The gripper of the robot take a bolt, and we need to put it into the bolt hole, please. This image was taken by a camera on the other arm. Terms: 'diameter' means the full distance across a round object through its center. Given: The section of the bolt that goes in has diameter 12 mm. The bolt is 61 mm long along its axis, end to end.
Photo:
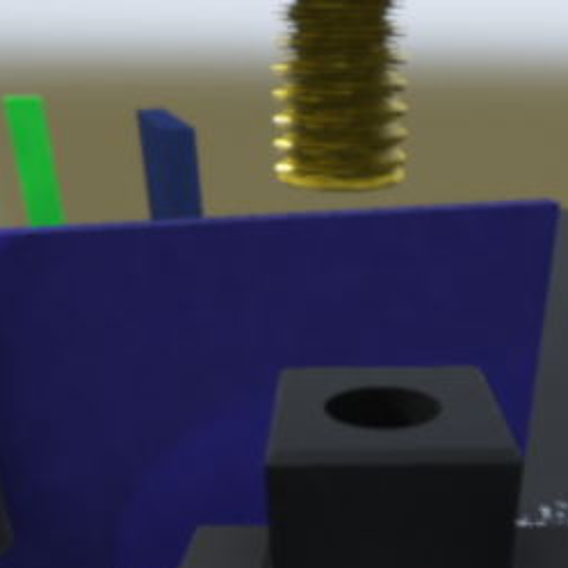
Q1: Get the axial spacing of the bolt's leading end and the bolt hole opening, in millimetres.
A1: 22.1

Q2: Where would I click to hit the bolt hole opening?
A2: (382, 406)

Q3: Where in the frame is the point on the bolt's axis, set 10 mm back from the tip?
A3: (340, 50)

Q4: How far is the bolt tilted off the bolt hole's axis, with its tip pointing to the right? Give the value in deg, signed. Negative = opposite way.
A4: -1

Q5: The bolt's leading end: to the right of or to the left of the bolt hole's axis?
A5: Left

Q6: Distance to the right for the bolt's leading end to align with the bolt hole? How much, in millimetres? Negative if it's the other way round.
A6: 4.2

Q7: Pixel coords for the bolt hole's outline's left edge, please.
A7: (323, 406)

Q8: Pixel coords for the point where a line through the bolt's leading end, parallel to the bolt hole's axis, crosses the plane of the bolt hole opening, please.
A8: (343, 408)

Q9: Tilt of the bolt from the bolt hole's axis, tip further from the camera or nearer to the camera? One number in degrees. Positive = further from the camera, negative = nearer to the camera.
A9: 3

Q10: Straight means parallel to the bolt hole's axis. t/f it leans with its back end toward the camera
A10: true

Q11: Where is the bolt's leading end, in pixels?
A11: (340, 180)
